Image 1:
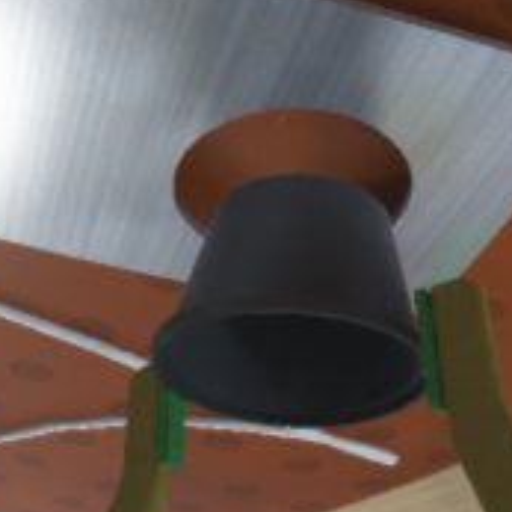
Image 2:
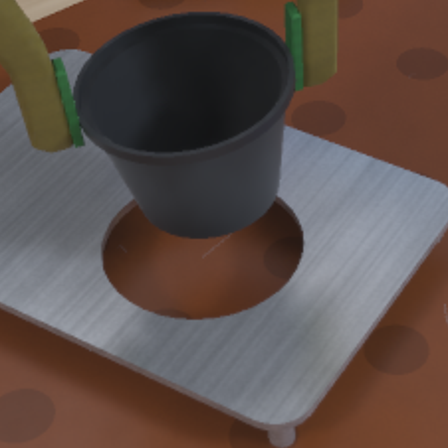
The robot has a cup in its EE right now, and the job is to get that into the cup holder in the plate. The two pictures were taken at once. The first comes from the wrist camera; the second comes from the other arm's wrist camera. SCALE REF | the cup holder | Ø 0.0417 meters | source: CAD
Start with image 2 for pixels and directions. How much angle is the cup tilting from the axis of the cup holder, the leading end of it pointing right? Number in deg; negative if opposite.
5

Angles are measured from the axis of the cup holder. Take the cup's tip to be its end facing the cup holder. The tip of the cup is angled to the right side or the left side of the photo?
It is angled to the right side.

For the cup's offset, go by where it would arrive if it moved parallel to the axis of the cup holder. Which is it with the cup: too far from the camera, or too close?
Too far from the camera, 4 mm.

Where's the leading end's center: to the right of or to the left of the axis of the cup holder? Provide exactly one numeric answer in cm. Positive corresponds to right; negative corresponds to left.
0.3
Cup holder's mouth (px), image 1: (292, 194)
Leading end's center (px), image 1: (302, 228)
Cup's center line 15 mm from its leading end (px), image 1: (296, 310)
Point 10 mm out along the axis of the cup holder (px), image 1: (293, 240)
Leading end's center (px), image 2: (209, 187)
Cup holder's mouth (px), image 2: (202, 244)
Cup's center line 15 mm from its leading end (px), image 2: (195, 128)
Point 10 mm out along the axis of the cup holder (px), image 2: (197, 207)
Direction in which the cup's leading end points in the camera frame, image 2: [0.09, 0.57, 0.82]
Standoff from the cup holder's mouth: 1.1 cm
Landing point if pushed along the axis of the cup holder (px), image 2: (214, 228)
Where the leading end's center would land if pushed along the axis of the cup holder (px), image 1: (300, 176)
